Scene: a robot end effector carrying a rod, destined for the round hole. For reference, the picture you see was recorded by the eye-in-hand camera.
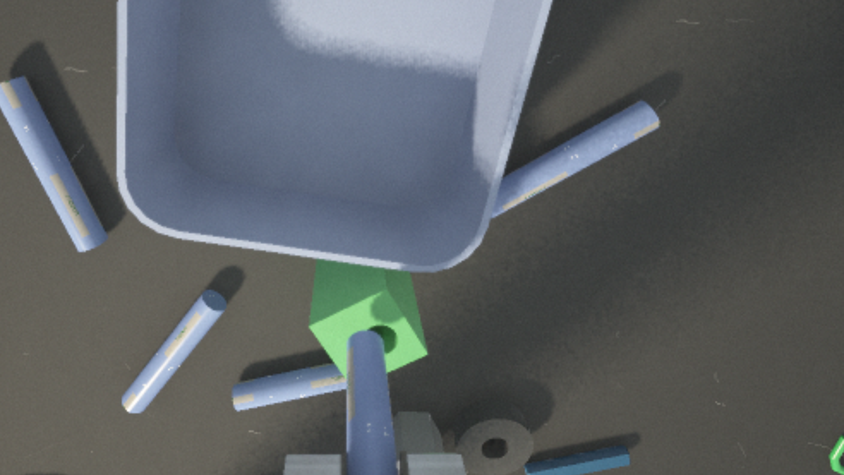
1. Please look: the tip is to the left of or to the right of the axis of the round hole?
Left
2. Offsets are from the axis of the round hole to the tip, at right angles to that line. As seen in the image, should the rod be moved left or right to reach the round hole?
Right
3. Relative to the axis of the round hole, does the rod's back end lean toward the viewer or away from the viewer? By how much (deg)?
0°
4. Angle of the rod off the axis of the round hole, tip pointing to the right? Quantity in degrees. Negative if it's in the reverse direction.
0
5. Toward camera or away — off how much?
4.2 mm toward the camera.
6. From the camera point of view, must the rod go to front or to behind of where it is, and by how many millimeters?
To behind, 4.2 mm
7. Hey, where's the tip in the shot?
(365, 345)
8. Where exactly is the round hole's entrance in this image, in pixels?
(379, 340)
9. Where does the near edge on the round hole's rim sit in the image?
(378, 325)
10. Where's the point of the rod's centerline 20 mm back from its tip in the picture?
(367, 392)
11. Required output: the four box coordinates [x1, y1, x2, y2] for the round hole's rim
[361, 325, 398, 355]
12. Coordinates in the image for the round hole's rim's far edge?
(380, 355)
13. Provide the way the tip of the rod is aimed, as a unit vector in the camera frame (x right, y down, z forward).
[-0.01, -0.33, 0.94]
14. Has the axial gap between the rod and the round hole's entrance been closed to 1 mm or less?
No
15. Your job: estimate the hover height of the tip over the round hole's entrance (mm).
7.7 mm
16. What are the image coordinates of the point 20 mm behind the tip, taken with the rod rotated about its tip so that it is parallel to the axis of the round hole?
(367, 392)
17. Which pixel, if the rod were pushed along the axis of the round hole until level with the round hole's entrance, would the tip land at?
(364, 330)
